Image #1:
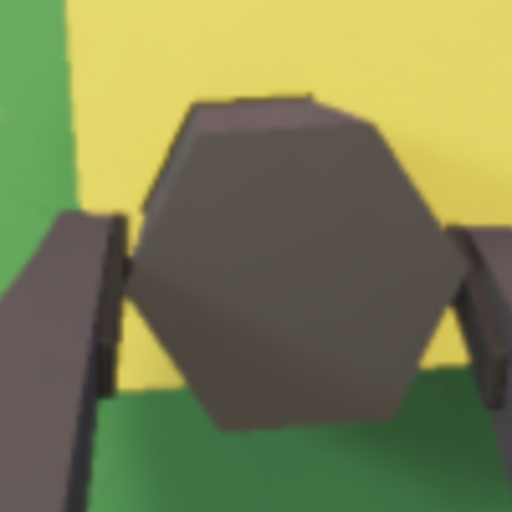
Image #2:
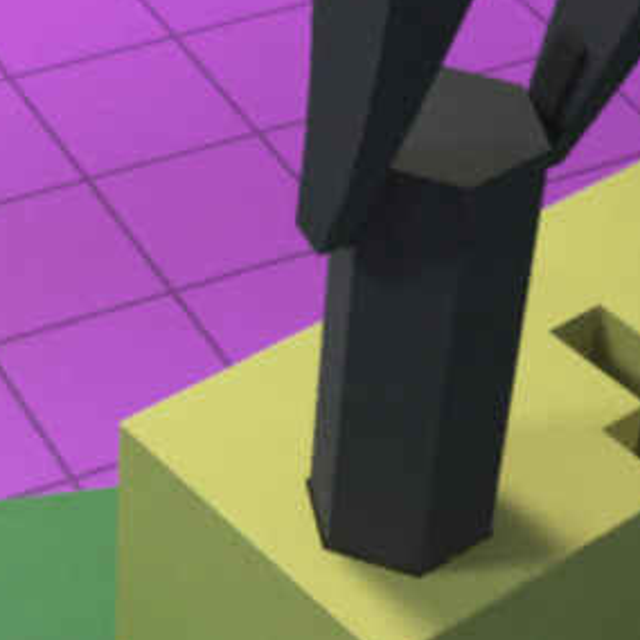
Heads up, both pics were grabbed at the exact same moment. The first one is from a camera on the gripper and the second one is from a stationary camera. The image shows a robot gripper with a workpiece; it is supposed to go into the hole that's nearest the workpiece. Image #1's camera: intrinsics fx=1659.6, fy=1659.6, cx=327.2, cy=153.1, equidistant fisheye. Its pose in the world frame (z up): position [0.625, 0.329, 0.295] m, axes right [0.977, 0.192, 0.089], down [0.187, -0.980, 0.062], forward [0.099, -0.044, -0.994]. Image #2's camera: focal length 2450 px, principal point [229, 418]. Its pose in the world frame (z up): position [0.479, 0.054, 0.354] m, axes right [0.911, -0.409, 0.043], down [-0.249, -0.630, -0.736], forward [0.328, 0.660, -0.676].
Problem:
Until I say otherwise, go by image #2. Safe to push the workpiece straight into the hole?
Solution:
Yes. It's lined up and straight, so push it straight in.
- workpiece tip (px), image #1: [259, 202]
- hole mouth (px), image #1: [258, 201]
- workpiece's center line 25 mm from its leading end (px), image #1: [268, 219]
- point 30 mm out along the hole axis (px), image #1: [270, 223]
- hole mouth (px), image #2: [398, 507]
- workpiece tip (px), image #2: [399, 506]
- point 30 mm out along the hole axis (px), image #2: [414, 377]
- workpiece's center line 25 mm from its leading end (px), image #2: [412, 399]
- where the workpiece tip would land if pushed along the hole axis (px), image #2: [399, 507]
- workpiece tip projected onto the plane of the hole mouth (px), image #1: [259, 201]
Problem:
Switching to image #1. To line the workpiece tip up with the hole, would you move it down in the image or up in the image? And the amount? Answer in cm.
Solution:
0.01 cm up
